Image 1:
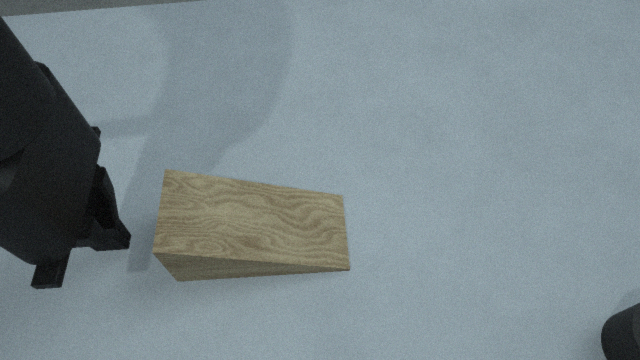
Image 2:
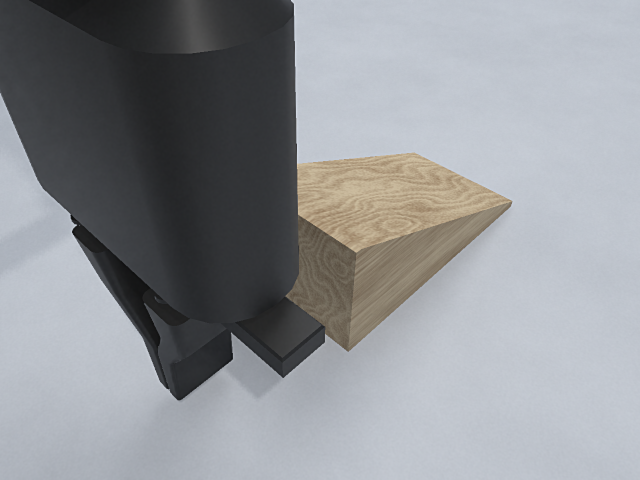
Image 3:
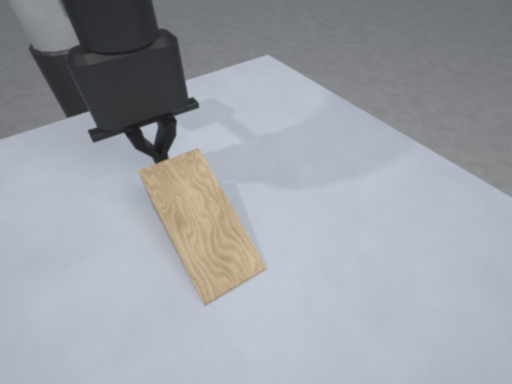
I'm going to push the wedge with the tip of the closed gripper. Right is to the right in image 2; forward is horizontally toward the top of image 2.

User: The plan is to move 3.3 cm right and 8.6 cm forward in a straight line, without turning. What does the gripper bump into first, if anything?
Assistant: The wedge
